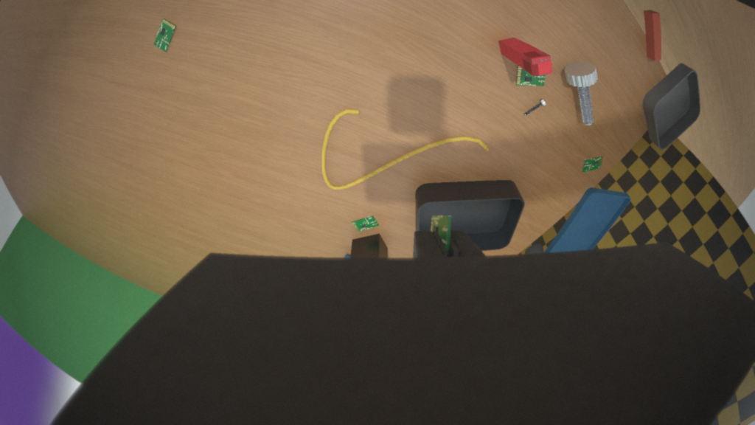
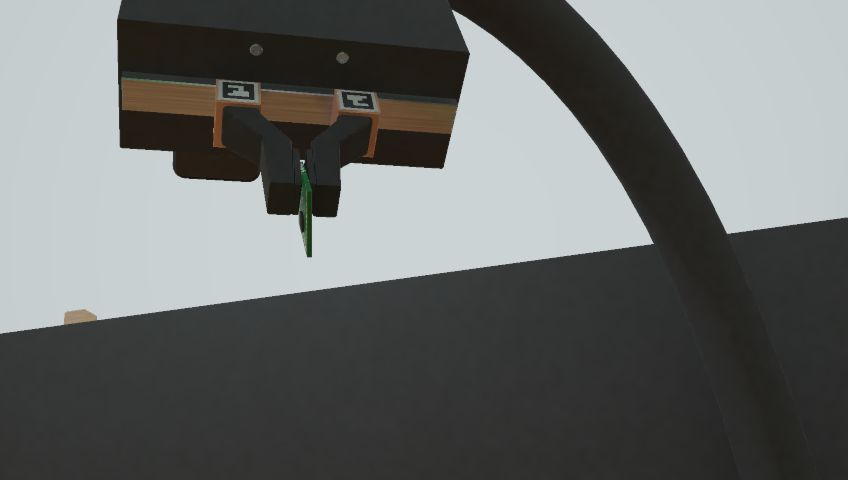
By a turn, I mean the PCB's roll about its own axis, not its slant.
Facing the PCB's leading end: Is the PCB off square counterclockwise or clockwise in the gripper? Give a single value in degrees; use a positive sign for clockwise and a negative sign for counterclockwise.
-4
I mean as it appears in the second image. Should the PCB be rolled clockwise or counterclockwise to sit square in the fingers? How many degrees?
Clockwise, 4 degrees
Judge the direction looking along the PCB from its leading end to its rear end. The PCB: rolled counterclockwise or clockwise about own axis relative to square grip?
Counterclockwise
